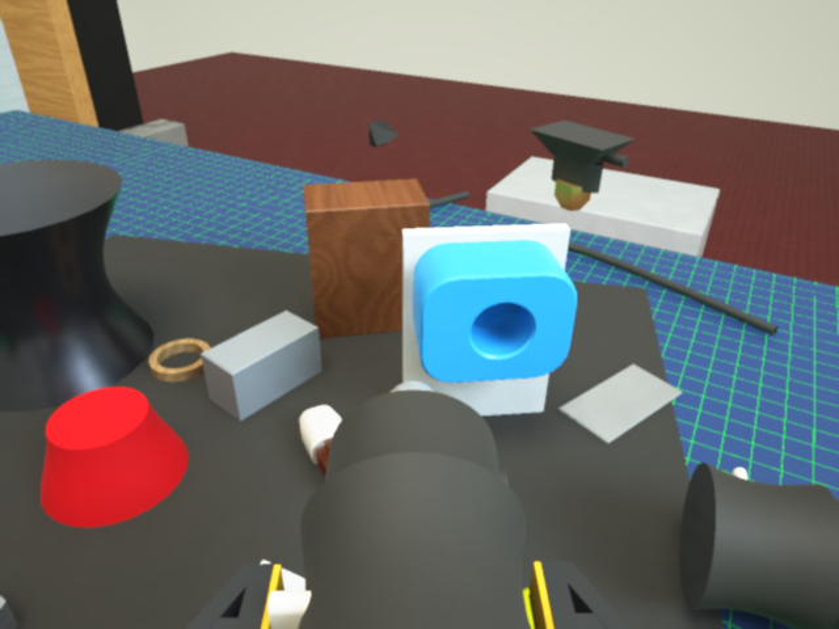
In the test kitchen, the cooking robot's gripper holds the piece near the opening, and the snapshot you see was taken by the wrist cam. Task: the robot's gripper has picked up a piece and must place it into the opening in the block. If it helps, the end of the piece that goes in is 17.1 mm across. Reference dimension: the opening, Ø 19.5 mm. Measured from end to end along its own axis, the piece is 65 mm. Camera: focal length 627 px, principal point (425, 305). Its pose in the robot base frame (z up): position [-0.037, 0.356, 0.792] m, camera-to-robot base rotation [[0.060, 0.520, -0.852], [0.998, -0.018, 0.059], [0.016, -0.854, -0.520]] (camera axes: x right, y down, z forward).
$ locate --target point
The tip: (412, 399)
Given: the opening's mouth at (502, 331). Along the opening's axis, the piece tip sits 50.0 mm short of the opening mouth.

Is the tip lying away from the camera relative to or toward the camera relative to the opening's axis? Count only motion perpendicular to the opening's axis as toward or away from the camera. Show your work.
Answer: Tip at (412, 399), opening at (502, 331)
Gap along the axis ≈ 50.0 mm
Pushed straight in, it lands at (395, 287)
Its miss has a component of 71.4 px toward the camera
Scale that way ≈ 2.82 px/mm
Offset = 71.4 / 2.82 = 25.3 mm
Answer: toward
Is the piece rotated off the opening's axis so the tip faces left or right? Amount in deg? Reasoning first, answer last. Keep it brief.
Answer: Tip at (412, 399)
50 mm back along its center line: (414, 612)
If it were straight, that would be at (444, 611)
The difference has a component of 28.4 px left
At about 6.54 px/mm, that's 28.4 / 6.54 = 4.3 mm
Its tail end leans asin(4.3 / 50) = 5° that way, so its tip points right
Answer: right, 5°
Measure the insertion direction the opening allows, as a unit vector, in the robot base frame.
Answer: [-1.00, -0.06, 0.00]
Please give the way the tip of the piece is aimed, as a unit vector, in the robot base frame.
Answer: [-1.00, 0.04, -0.01]
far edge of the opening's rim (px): (508, 355)
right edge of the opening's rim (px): (533, 323)
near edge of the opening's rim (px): (496, 305)
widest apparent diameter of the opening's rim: 64 px
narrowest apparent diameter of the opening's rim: 51 px
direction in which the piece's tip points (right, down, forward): [-0.02, -0.52, 0.86]
